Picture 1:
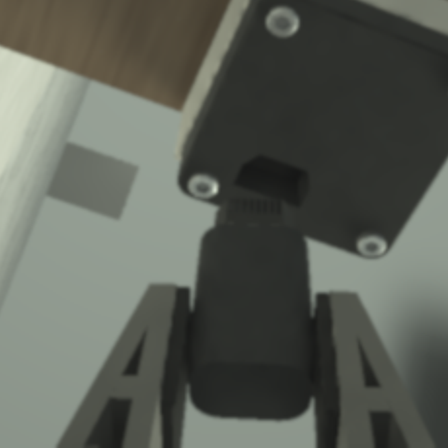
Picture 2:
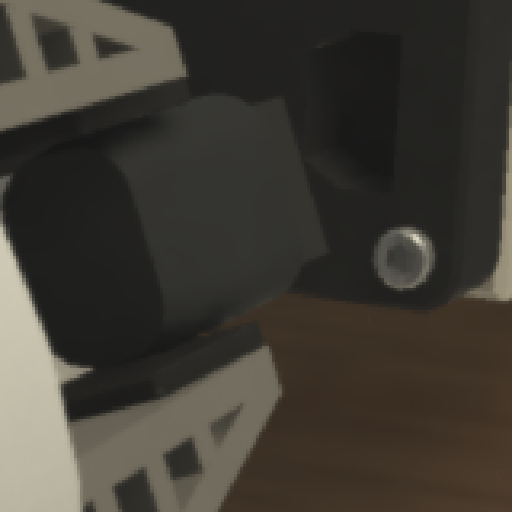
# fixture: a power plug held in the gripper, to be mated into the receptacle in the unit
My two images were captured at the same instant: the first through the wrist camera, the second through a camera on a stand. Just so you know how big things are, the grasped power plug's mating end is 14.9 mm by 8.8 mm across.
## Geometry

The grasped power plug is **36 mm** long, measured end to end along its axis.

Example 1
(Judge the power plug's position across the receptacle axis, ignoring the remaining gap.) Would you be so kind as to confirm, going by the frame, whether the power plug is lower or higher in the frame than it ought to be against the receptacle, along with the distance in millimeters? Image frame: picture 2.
Lower, 4.1 mm
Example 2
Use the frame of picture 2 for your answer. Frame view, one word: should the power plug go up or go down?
up
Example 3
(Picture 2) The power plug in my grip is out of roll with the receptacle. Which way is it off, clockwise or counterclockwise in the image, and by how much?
Counterclockwise, by 22°.
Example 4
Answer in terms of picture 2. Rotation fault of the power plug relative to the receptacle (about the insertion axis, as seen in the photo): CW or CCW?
CCW
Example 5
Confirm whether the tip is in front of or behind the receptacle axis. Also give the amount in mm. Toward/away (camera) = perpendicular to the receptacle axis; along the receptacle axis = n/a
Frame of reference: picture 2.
3.7 mm behind
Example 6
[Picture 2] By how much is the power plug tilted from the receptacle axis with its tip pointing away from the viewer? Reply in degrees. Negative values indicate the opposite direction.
+1
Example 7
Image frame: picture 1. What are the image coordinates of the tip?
(254, 216)
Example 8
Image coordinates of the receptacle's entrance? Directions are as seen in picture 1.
(275, 179)
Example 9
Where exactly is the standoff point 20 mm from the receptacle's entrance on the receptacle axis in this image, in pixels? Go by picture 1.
(277, 248)
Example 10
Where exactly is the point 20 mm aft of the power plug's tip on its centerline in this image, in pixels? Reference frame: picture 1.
(252, 302)
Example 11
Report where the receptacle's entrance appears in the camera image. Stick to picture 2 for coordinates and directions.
(351, 109)
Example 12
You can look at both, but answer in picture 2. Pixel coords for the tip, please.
(264, 186)
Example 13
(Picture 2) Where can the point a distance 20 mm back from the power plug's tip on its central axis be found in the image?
(169, 224)
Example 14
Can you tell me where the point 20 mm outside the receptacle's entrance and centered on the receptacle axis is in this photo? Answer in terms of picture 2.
(263, 139)
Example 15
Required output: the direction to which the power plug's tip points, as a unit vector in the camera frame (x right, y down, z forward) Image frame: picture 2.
[0.23, -0.10, 0.97]
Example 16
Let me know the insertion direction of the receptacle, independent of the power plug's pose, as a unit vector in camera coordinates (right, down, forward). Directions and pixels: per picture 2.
[0.26, -0.09, 0.96]
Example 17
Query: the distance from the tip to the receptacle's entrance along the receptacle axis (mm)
15.5
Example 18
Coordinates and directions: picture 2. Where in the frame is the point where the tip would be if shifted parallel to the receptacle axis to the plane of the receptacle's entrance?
(332, 161)
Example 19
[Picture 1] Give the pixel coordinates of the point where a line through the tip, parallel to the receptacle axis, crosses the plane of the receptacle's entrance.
(255, 165)
